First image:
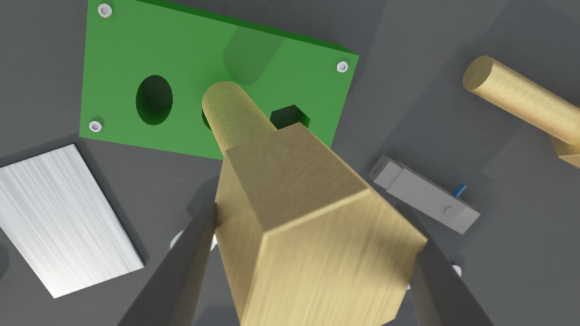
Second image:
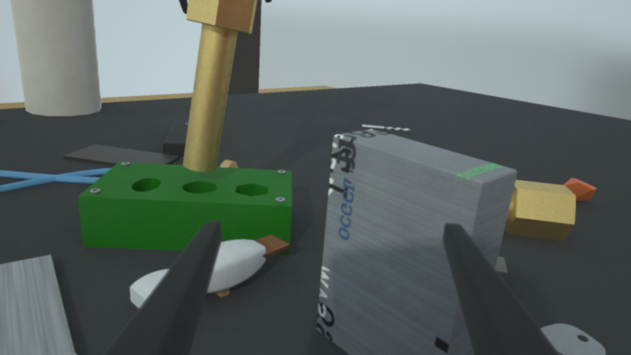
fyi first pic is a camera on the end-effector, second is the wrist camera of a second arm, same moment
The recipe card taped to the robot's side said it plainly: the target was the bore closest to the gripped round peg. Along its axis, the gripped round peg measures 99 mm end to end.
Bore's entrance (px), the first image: (224, 114)
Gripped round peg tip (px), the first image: (225, 103)
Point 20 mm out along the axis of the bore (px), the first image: (225, 132)
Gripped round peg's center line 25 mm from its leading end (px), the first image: (239, 126)
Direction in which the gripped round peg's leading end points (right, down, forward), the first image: [-0.31, -0.40, 0.86]
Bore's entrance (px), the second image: (199, 187)
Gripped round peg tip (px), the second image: (199, 166)
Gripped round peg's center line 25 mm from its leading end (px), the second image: (206, 118)
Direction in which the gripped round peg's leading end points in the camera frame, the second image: [-0.21, 0.94, 0.28]
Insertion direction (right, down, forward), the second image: [-0.07, 0.94, 0.33]
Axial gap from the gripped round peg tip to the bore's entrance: 8 mm
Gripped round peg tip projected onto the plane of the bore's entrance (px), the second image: (199, 182)
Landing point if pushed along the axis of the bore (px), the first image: (224, 96)
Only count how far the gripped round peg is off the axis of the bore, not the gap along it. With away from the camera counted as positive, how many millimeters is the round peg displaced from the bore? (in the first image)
-7 mm
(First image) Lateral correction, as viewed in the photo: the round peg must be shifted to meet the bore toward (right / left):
Left
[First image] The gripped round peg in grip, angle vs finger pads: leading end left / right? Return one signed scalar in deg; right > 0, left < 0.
-20
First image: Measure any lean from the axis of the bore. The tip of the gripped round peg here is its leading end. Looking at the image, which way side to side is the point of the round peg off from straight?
Left
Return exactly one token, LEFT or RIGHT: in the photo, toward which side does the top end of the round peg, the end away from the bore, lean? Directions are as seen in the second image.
RIGHT
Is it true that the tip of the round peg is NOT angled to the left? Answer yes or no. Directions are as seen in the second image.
no
